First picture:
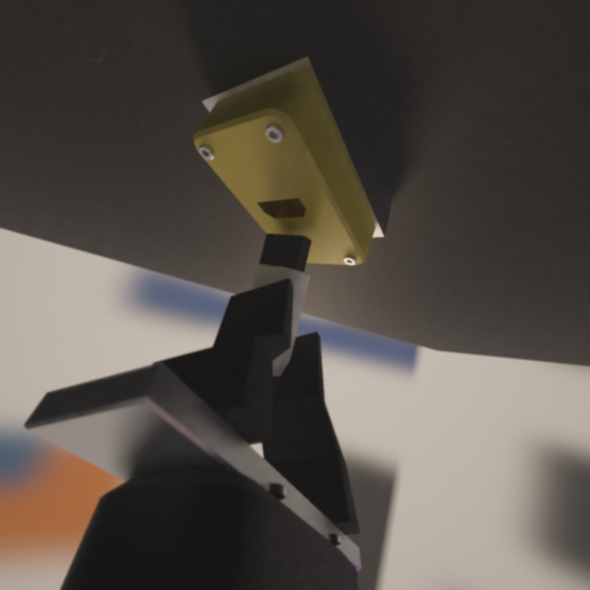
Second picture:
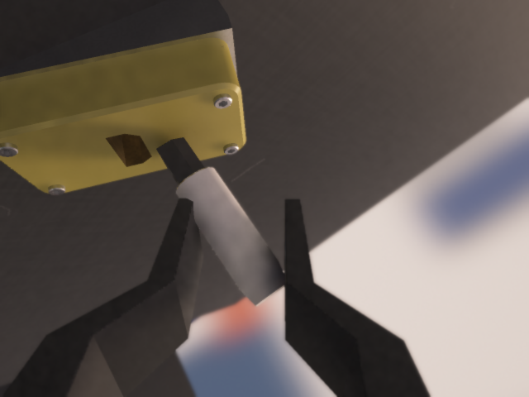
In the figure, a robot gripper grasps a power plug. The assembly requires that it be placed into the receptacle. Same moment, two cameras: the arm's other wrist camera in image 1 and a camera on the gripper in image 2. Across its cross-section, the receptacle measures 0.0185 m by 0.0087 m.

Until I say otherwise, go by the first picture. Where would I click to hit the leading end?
(291, 237)

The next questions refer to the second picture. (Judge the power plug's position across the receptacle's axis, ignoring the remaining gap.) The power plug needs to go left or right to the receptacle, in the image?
Left

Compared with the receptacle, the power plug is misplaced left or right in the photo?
Right

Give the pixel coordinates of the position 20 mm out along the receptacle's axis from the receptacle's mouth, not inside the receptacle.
(142, 213)

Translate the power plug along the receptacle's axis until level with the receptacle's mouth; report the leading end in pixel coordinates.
(173, 144)

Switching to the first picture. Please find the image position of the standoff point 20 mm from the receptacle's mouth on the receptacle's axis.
(259, 256)

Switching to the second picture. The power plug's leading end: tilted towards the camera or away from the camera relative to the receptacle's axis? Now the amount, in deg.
Towards, 1.4°

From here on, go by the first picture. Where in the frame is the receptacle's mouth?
(283, 209)

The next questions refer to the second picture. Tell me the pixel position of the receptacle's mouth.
(131, 150)

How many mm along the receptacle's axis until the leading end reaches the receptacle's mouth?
3.0 mm

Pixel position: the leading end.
(174, 153)

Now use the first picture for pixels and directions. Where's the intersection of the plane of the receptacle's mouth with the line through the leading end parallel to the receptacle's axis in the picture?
(294, 231)

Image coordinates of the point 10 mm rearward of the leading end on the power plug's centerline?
(284, 263)

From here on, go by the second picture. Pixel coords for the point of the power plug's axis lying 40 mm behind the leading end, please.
(250, 264)
